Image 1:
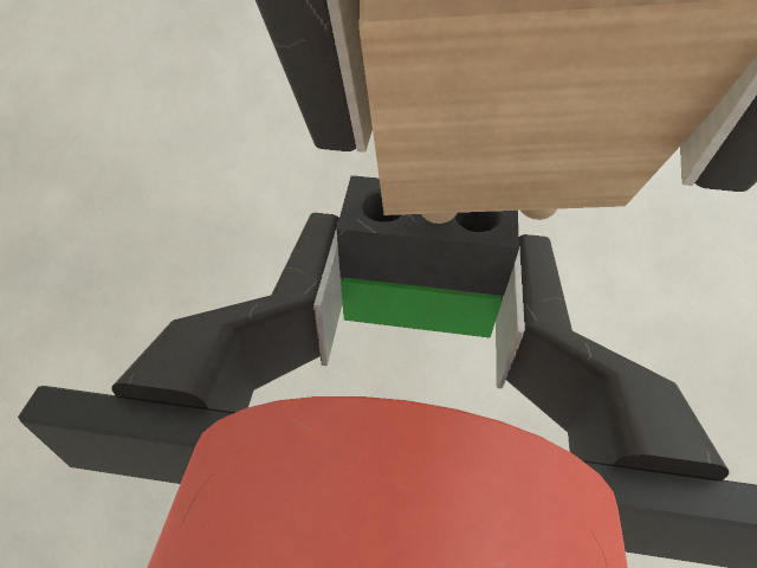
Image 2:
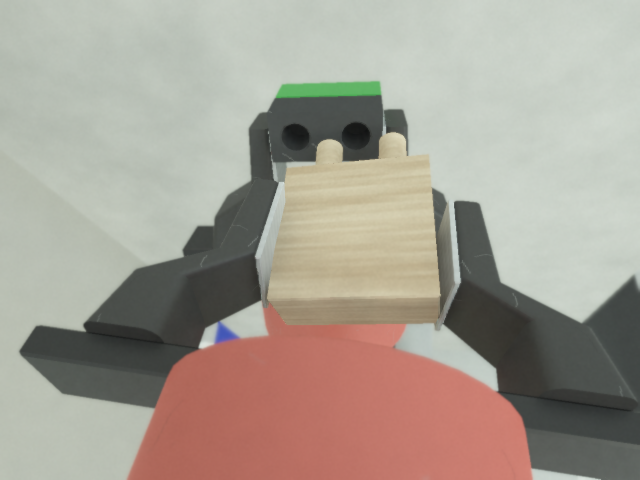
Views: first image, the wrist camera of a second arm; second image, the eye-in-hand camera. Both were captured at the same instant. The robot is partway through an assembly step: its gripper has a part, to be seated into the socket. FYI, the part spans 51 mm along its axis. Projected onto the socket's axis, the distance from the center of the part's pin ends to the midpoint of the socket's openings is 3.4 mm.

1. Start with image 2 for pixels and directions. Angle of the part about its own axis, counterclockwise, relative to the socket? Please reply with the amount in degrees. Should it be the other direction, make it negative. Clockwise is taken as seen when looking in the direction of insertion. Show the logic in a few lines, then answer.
Across its tip, its midline runs from (318, 148) to (405, 139)
Matched to the socket, that would run from (317, 144) to (405, 143)
So it's rolled about 8° counterclockwise
Final answer: 8

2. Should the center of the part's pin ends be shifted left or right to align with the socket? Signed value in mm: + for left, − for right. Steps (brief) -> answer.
Tip at (360, 144), socket at (325, 137)
Gap along the axis ≈ 3.4 mm
Pushed straight in, it lands at (360, 139)
Its miss has a component of 35.3 px right
Scale that way ≈ 3.47 px/mm
Offset = 35.3 / 3.47 = 10.2 mm
Final answer: 10.2

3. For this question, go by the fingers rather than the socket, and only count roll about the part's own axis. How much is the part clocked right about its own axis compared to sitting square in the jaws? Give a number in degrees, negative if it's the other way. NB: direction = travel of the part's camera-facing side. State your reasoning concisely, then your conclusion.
Across its tip, its midline runs from (318, 148) to (405, 139)
Square in the fingers, that would run from (317, 142) to (404, 146)
So it's rolled about 12° left
Final answer: -12

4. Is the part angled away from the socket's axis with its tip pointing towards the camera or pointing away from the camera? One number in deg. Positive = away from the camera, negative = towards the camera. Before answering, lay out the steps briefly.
If it were straight, the part would be seen about 23° from end-on
It's seen about 45° from end-on
Its back end leans 45 - 23 = 22° away from the camera, so its tip points towards the camera
Final answer: -22
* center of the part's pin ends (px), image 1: (487, 204)
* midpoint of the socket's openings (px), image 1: (429, 209)
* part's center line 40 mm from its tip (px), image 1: (540, 37)
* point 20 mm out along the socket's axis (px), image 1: (440, 115)
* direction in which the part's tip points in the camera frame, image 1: [0.07, 0.29, 0.96]
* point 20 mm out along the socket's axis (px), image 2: (319, 168)
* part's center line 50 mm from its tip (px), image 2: (355, 309)
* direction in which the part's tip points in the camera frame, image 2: [0.07, -0.85, 0.53]
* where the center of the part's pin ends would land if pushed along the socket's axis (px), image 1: (484, 217)
